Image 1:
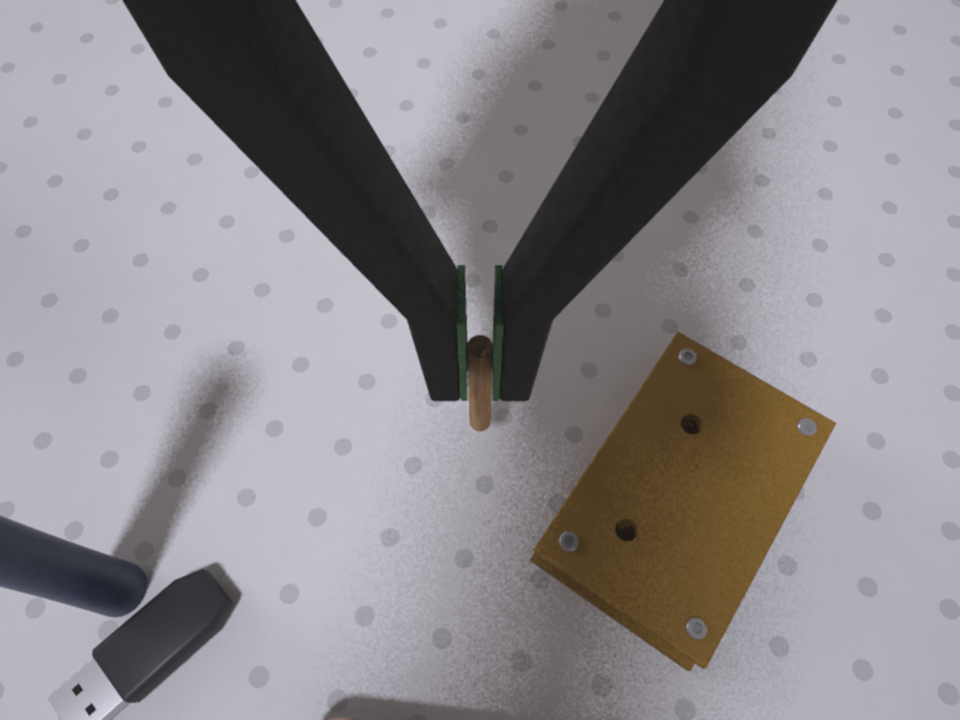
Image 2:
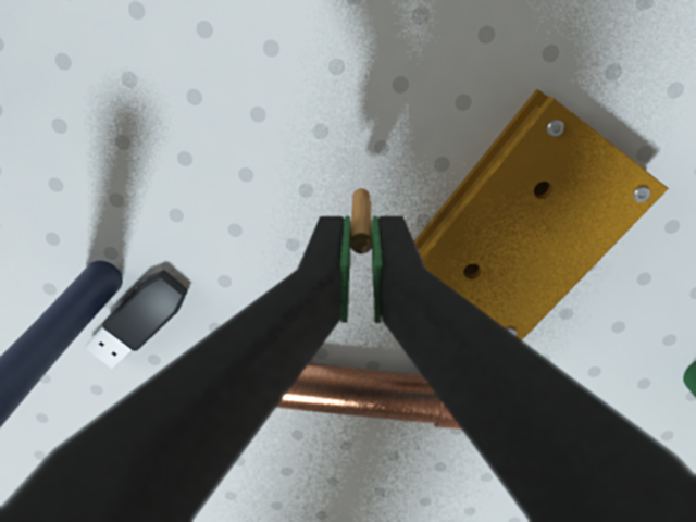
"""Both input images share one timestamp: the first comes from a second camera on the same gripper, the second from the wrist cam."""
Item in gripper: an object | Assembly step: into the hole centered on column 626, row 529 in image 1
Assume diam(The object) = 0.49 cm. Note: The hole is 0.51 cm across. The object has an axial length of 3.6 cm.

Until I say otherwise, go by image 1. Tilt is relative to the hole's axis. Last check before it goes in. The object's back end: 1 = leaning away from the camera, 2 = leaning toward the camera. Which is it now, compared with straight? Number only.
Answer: 1
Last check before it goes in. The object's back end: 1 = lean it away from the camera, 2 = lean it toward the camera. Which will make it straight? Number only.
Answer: 2
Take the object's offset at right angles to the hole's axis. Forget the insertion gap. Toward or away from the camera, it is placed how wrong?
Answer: Too far away from the camera
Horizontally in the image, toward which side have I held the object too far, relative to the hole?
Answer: The left.
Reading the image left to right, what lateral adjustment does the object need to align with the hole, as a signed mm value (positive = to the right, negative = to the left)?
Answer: +38.3 mm
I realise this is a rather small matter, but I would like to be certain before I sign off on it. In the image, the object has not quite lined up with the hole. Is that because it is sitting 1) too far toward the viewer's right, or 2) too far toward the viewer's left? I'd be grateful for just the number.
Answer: 2
